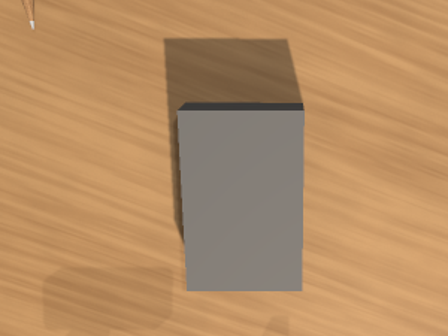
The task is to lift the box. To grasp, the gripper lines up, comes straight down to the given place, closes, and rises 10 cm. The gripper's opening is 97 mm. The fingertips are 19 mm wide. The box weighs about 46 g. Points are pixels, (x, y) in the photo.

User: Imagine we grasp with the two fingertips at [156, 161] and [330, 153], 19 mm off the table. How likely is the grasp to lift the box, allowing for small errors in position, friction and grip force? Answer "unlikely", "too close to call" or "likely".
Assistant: likely
